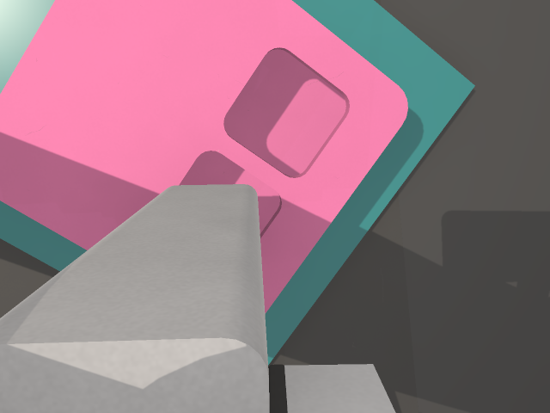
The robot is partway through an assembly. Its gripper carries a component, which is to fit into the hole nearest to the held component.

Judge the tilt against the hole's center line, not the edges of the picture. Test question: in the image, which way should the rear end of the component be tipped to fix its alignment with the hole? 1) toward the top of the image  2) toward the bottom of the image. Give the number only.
2
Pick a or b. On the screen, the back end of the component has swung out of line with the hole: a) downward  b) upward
b
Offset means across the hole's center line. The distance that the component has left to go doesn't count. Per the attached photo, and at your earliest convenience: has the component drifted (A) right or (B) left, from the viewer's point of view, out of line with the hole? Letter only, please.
B
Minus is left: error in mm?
-3.5 mm
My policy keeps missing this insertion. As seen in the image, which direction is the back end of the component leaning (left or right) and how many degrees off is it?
Left, 4.3 degrees
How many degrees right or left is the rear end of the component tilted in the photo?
4.3° left.
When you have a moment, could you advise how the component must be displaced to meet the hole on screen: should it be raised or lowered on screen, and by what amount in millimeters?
Raised, 5.1 mm
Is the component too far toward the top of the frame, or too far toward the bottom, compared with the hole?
Too far toward the bottom
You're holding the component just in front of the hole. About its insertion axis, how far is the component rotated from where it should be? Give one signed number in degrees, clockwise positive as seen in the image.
-35.5°
